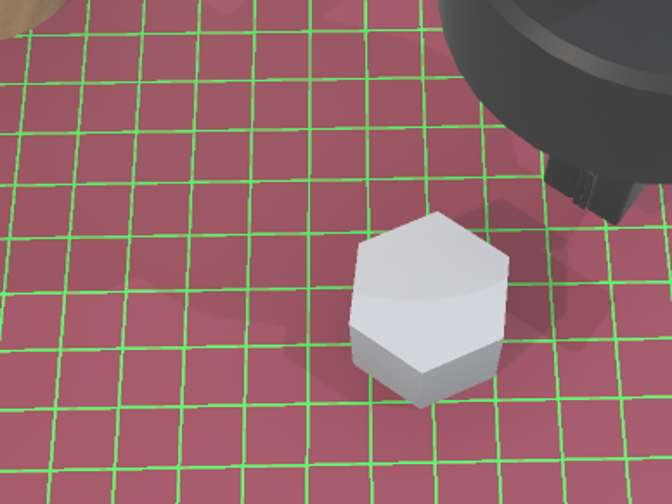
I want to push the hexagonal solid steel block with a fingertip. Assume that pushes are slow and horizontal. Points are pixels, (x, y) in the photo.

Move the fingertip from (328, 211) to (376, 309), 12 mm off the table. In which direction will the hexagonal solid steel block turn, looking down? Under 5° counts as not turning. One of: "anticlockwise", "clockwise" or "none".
anticlockwise
